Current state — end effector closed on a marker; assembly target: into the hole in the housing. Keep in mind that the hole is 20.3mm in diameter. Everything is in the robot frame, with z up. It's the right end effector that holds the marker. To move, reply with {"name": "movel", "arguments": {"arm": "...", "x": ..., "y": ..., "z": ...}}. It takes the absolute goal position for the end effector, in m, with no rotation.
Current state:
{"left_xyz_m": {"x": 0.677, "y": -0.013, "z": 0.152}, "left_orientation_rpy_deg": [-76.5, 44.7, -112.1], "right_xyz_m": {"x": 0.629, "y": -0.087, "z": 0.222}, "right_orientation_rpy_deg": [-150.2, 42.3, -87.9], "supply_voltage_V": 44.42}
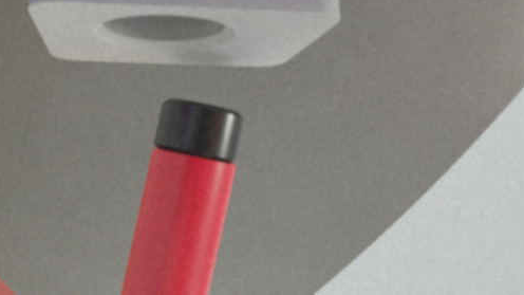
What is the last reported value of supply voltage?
44.42 V

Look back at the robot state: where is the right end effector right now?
{"x": 0.629, "y": -0.087, "z": 0.222}

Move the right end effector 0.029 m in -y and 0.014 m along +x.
{"name": "movel", "arguments": {"arm": "right", "x": 0.643, "y": -0.116, "z": 0.222}}
